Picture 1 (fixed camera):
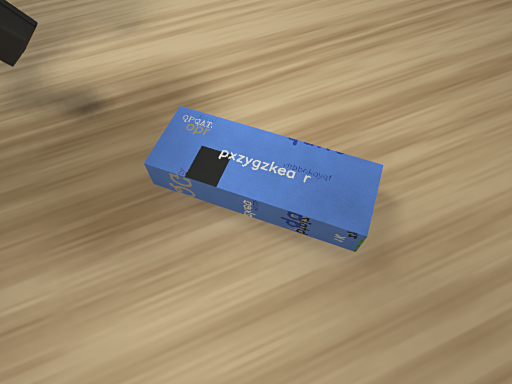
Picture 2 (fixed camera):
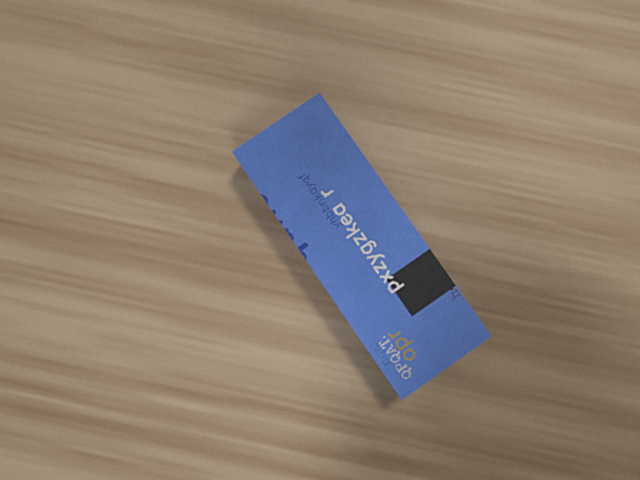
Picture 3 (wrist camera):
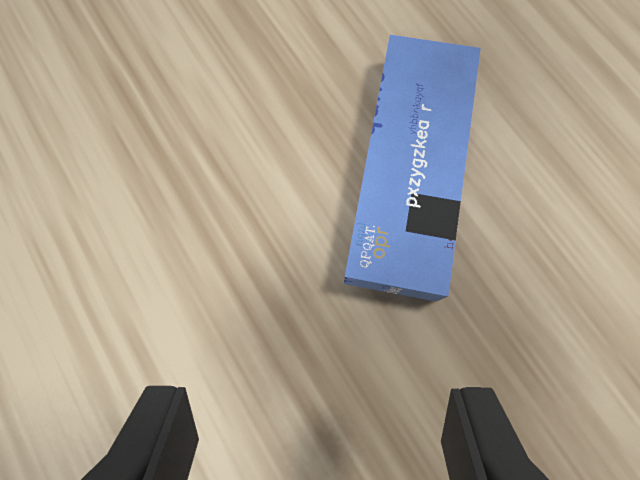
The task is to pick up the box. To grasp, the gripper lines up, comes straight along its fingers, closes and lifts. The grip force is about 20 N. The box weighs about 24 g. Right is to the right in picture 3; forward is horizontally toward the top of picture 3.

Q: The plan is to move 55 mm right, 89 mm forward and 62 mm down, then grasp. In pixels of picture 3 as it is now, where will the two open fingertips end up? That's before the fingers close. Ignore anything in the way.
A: (374, 175) and (522, 174)

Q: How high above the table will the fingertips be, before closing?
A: 14 mm

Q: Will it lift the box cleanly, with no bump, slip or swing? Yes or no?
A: No
